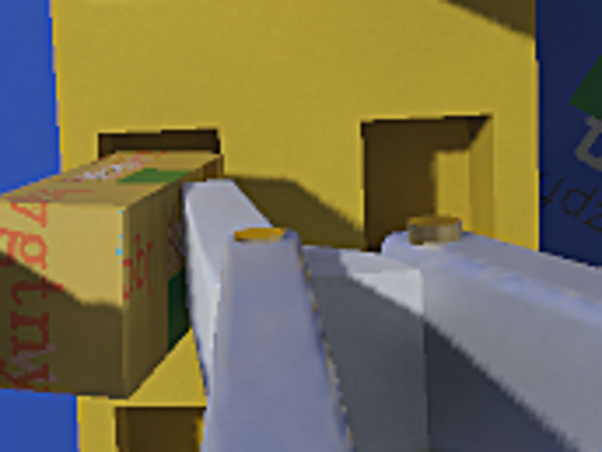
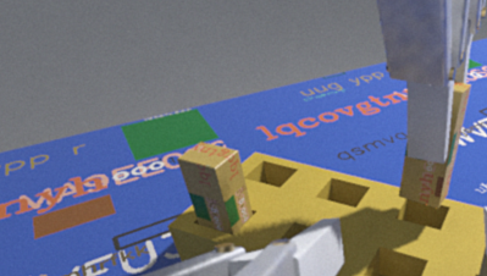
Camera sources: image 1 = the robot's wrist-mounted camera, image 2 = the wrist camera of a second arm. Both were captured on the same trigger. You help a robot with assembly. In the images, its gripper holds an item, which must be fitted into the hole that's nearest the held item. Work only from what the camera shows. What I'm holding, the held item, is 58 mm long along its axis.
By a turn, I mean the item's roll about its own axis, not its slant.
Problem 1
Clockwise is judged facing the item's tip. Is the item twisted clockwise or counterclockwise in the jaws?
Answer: counterclockwise
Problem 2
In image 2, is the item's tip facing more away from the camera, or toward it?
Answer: away
